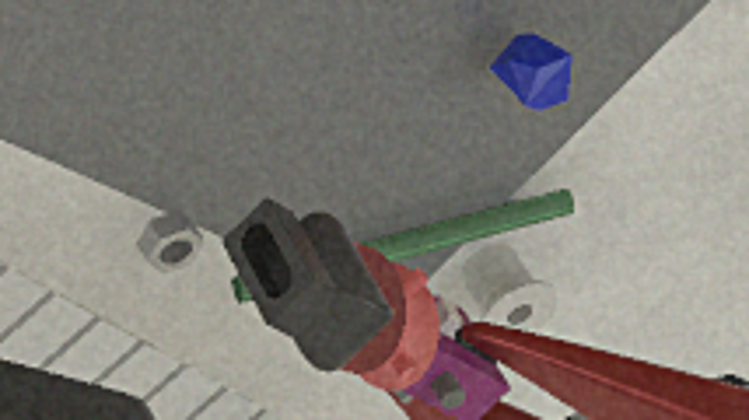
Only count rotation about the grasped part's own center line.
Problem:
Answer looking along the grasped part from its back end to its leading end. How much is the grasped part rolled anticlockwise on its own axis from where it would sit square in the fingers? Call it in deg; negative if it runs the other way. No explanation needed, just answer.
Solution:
-31
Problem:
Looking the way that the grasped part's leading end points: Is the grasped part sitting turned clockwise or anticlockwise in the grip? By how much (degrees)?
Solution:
31 degrees clockwise
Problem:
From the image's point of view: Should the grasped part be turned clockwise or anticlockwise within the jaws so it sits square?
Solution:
Clockwise
